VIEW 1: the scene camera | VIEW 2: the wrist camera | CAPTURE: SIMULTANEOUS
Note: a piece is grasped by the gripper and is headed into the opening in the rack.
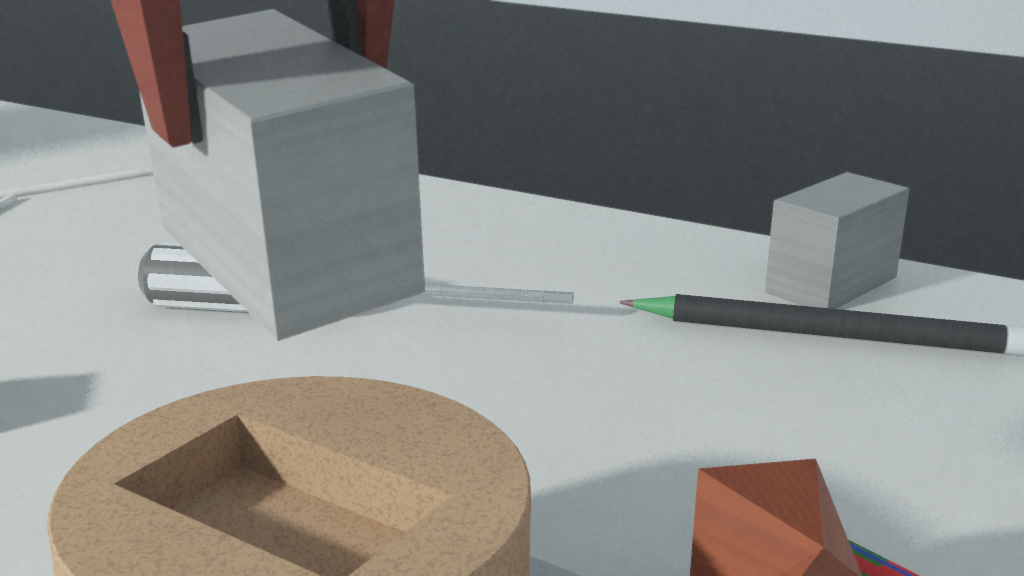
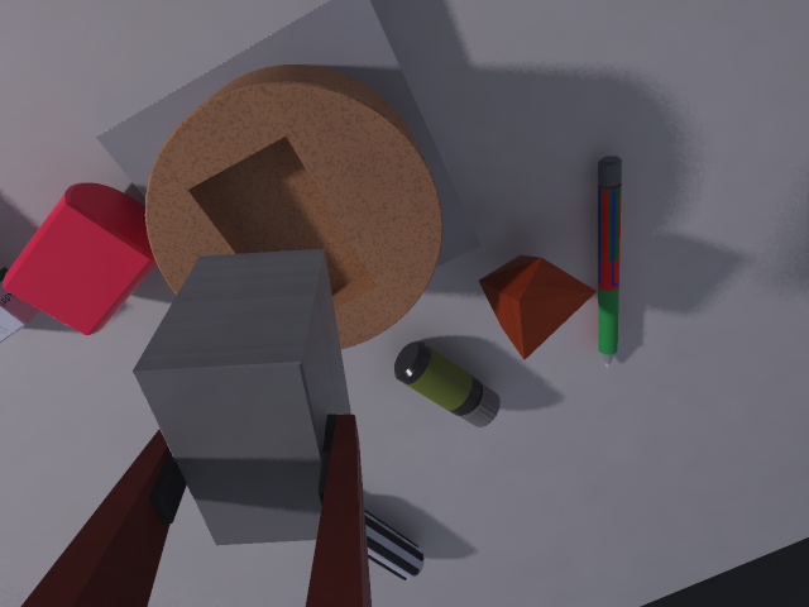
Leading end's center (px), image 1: (287, 259)
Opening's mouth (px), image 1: (282, 489)
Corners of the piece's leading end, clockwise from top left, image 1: (165, 229), (293, 195), (421, 293), (279, 340)
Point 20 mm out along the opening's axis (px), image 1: (275, 394)
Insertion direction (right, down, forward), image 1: [-0.02, 0.92, 0.39]
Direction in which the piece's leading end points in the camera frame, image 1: [0.01, 0.88, 0.48]
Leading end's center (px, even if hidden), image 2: (284, 341)
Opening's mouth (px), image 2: (289, 242)
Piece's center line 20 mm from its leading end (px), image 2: (268, 404)
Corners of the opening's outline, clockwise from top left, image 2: (187, 190), (285, 136), (377, 287), (292, 328)
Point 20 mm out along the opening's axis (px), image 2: (283, 272)
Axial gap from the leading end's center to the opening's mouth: 46.9 mm
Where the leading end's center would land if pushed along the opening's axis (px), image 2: (298, 253)
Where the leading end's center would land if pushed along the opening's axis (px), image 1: (301, 496)
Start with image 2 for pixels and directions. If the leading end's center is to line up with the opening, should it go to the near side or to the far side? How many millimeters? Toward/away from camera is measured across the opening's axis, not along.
3.3 mm to the near side
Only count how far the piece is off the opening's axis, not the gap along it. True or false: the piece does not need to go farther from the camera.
True
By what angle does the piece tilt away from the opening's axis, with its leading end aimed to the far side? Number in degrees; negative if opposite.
-5
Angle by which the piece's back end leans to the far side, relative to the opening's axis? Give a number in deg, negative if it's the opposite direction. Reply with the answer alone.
5
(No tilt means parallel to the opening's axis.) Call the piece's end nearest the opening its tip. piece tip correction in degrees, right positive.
-3
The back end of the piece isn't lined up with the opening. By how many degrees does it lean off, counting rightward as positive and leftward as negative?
-3°
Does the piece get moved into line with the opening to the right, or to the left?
left
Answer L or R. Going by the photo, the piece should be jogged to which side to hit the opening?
L
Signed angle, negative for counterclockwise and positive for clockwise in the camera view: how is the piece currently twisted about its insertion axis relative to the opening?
23°
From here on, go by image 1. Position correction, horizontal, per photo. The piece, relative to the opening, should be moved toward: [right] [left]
Left
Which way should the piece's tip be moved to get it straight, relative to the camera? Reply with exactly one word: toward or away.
toward
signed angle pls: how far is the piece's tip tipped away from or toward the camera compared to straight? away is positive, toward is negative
+5°
